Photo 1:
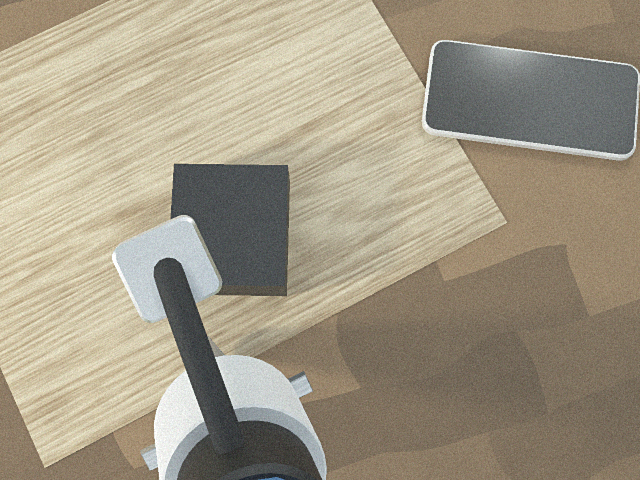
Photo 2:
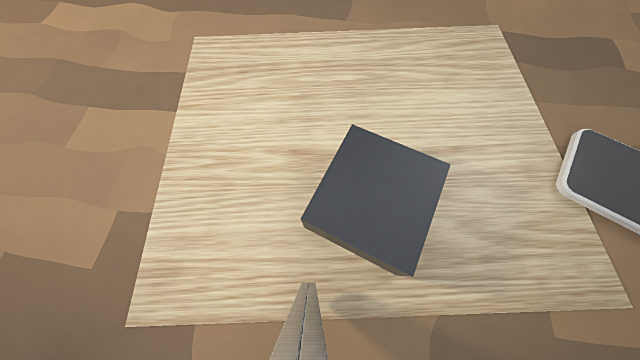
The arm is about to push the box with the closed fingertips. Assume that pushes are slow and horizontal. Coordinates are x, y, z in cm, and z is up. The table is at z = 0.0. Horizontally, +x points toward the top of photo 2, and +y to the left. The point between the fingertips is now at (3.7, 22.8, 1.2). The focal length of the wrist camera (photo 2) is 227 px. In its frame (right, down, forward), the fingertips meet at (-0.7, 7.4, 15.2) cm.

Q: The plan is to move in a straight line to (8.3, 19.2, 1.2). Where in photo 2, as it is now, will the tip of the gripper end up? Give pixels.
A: (358, 222)

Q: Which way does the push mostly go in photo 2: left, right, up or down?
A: up

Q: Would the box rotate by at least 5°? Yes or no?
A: No
